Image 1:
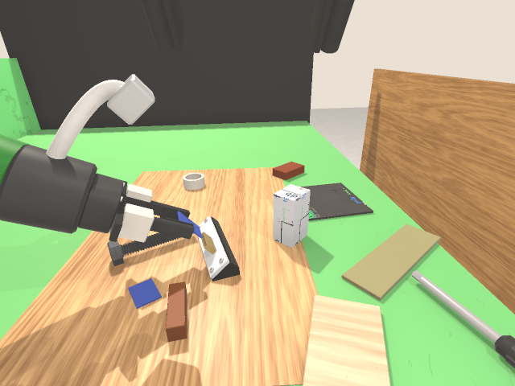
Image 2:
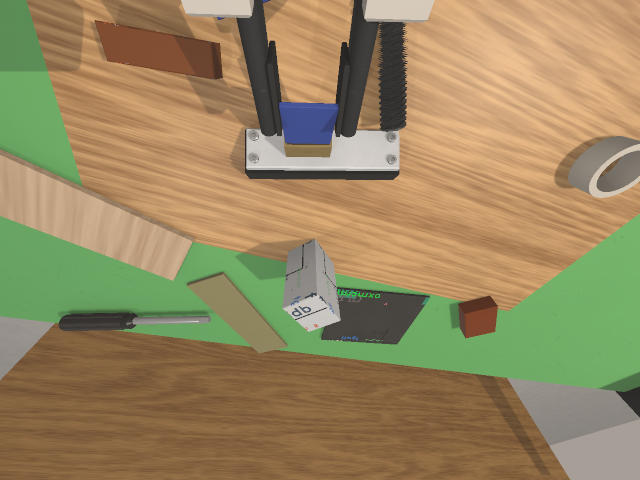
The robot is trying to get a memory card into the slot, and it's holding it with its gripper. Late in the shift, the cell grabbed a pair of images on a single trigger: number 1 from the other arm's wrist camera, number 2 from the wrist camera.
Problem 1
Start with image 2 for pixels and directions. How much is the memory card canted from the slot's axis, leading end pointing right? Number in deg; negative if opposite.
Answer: -1
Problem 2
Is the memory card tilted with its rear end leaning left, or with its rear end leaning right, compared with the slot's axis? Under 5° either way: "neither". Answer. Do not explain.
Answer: neither
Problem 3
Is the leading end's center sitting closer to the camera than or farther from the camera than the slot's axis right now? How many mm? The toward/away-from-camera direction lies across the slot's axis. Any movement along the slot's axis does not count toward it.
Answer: closer, 4 mm
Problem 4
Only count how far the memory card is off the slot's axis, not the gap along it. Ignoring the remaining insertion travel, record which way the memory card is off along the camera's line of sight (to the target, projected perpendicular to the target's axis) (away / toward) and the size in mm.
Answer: Toward, 4 mm
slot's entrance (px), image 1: [203, 239]
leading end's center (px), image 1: [200, 232]
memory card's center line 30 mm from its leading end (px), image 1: [180, 217]
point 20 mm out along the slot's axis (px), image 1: [190, 230]
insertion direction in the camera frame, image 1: [0.62, 0.59, 0.52]
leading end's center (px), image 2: [307, 141]
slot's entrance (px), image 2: [308, 142]
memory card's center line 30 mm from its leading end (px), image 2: [309, 108]
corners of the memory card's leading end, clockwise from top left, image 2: [285, 139], [330, 140], [330, 144], [285, 143]
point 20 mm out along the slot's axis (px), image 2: [307, 123]
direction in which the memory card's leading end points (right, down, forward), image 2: [-0.05, 0.00, 1.00]
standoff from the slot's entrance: 10 mm
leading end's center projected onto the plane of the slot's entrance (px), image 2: [307, 149]
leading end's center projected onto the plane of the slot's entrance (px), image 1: [206, 237]
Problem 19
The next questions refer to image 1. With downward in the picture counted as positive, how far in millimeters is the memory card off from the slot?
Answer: -4 mm
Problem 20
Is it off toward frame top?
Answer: Yes
